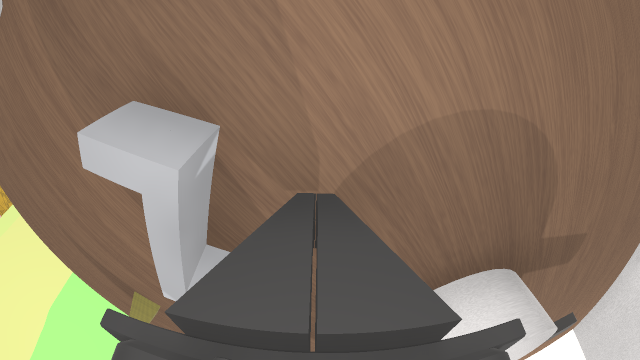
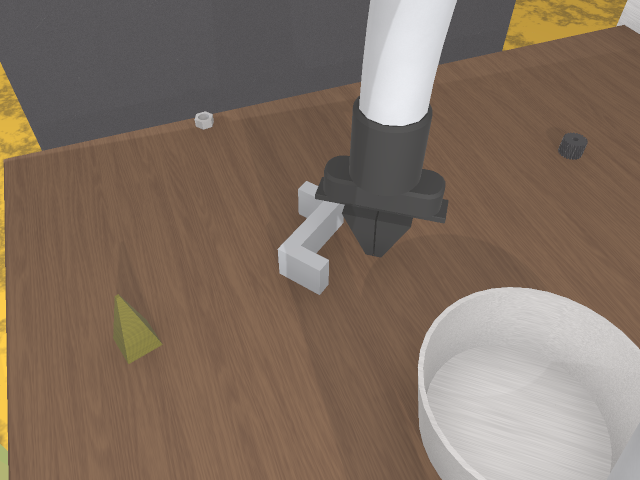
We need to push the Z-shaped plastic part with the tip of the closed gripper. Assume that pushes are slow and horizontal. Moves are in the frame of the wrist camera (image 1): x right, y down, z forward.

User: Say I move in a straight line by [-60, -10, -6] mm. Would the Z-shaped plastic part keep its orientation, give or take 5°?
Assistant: No

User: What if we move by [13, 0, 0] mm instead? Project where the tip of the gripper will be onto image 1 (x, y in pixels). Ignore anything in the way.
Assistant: [346, 207]
